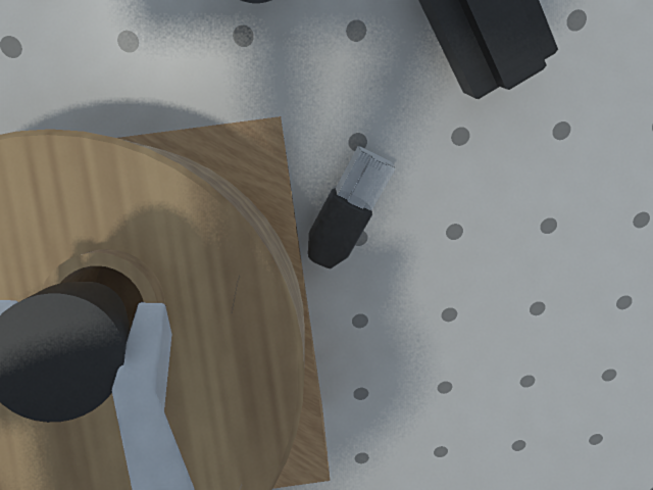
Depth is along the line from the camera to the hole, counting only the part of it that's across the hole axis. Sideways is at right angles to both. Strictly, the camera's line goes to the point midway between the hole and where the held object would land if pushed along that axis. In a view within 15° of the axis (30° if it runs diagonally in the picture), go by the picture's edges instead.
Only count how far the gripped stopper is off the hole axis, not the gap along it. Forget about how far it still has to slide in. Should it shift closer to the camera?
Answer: No
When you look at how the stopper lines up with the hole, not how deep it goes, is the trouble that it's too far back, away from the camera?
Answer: No
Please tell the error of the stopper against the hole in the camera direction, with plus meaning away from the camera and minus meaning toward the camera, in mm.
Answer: -1 mm
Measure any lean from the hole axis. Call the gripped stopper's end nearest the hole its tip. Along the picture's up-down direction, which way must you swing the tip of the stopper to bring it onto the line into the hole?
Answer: Downward
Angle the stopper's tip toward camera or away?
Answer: toward
